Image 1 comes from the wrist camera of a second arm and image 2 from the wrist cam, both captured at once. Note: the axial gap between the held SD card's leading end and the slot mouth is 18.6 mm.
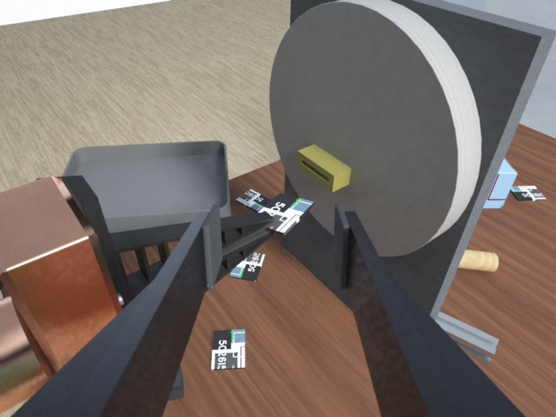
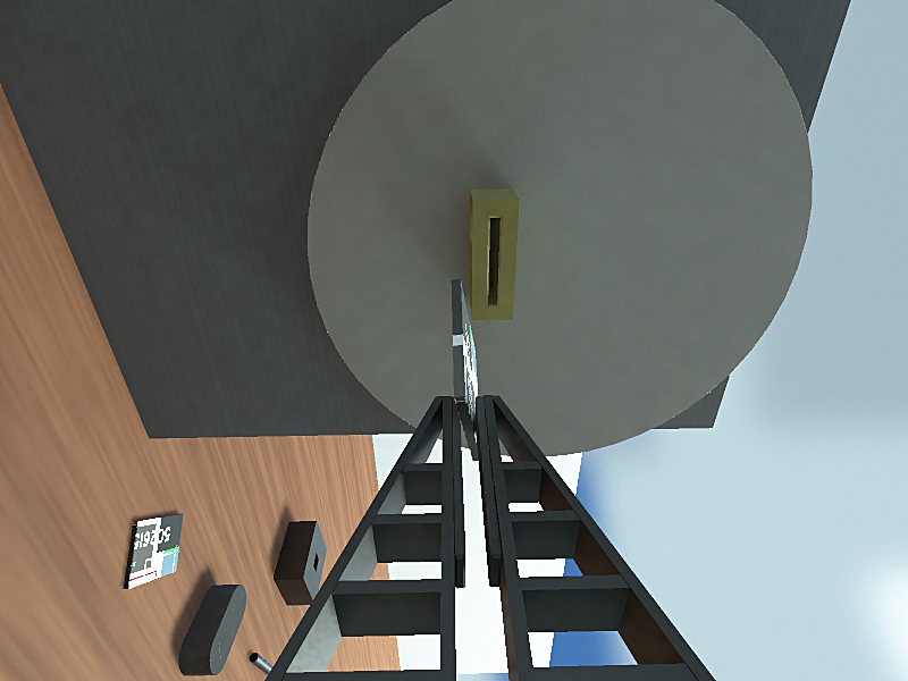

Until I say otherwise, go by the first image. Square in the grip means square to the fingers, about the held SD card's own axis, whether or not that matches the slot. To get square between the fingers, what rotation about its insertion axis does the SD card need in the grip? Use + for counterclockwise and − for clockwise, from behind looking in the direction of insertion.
-9°
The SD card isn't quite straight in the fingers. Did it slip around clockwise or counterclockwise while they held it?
It slipped around counterclockwise, 9 degrees.
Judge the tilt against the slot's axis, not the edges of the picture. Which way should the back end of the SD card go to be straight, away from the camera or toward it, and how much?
Away from the camera, 14 degrees.
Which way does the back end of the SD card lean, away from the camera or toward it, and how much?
Toward the camera, 14 degrees.
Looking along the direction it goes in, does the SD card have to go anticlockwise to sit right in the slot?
No
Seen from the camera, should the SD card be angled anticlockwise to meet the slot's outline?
No
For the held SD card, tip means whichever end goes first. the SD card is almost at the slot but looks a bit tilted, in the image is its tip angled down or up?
its tip is angled up.
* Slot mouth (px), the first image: [314, 171]
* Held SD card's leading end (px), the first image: [296, 198]
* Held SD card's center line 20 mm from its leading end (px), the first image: [278, 216]
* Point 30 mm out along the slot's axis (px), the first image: [275, 188]
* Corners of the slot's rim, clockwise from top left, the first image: [301, 160], [328, 178], [327, 182], [301, 163]
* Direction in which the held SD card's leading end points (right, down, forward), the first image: [0.55, -0.52, 0.65]
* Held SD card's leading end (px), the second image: [464, 316]
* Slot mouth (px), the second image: [494, 263]
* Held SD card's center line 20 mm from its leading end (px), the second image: [467, 383]
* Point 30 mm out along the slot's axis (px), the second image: [506, 311]
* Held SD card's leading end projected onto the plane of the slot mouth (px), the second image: [461, 286]
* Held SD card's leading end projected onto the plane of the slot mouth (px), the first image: [320, 187]
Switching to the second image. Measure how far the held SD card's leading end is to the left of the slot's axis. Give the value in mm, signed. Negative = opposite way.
+10
